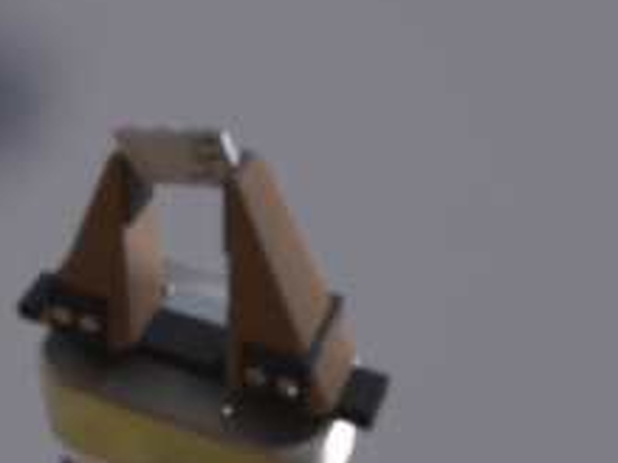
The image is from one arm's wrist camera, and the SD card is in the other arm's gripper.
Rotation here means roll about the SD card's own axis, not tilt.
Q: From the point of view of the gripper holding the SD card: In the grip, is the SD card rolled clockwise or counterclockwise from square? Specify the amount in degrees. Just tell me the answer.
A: 12° clockwise
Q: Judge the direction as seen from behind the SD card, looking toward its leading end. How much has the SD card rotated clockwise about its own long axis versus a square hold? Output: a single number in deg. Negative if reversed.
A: 12
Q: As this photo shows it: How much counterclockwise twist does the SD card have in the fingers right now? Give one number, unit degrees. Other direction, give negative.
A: 12
